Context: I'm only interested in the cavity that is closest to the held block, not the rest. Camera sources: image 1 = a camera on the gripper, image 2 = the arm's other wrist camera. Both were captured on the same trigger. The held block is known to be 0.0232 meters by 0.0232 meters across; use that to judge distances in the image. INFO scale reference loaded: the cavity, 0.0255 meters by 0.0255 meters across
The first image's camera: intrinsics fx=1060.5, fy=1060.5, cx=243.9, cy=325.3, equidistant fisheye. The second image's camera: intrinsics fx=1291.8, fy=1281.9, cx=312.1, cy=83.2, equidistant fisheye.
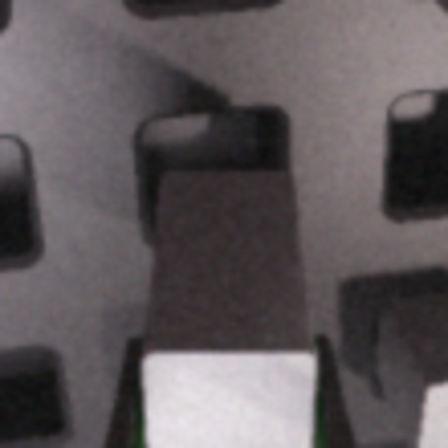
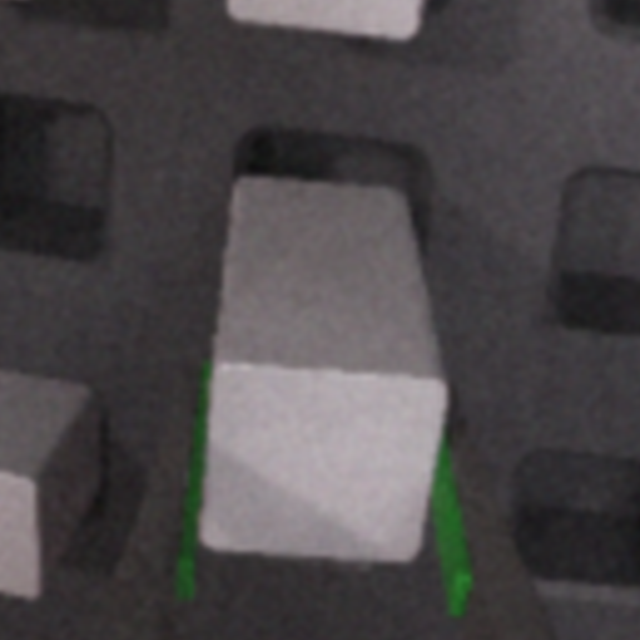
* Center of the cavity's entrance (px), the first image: (214, 179)
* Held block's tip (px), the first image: (228, 227)
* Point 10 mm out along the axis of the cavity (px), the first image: (223, 206)
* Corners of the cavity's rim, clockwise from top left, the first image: (142, 126), (280, 111), (281, 228), (151, 244)
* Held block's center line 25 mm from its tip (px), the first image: (228, 310)
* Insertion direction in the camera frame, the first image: [-0.19, -0.60, 0.78]
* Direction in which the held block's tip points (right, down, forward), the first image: [-0.02, -0.60, 0.80]
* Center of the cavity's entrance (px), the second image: (327, 227)
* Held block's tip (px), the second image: (313, 259)
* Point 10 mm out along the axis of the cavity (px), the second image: (317, 253)
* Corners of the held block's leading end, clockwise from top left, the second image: (235, 174), (408, 189), (387, 340), (222, 326)
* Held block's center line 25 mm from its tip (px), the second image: (316, 348)
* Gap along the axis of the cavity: 15 mm
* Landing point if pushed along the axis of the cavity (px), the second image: (329, 219)
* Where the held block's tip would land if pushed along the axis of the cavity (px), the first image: (214, 185)
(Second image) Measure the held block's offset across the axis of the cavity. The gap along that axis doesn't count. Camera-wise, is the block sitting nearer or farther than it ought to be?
nearer
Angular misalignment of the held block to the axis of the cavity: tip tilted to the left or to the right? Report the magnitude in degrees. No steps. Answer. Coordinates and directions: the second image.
9.8° left
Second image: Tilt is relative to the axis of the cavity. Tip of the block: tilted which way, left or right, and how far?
9.8° to the left
